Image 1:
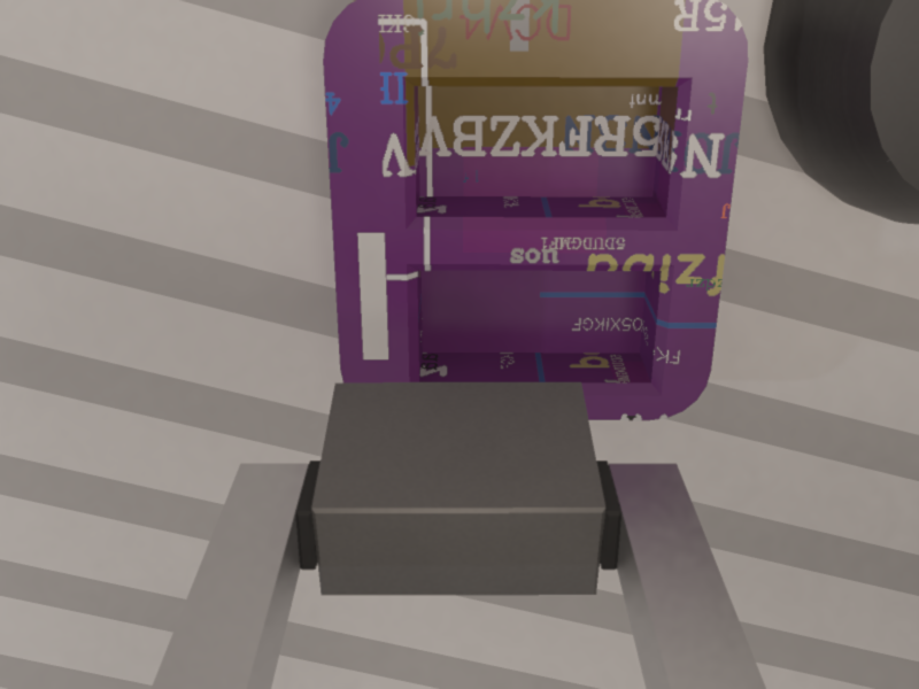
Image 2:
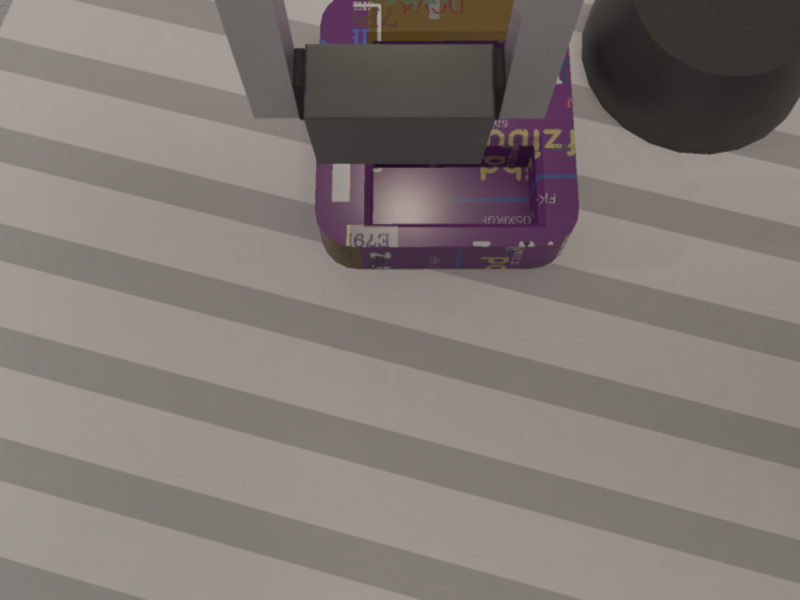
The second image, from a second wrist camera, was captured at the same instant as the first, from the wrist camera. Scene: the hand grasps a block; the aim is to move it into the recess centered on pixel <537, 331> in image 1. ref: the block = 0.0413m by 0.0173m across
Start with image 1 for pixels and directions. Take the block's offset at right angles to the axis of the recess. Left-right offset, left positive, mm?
16.1 mm
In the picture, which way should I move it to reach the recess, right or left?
right
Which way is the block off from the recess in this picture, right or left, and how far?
Left, 16.1 mm
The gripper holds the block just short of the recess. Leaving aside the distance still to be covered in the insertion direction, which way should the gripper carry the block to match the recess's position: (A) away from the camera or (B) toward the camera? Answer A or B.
B
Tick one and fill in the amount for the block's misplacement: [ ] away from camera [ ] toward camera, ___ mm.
Away from camera, 0.7 mm
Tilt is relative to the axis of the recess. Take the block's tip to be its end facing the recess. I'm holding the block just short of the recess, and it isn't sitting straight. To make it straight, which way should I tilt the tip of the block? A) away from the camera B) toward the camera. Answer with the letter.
A
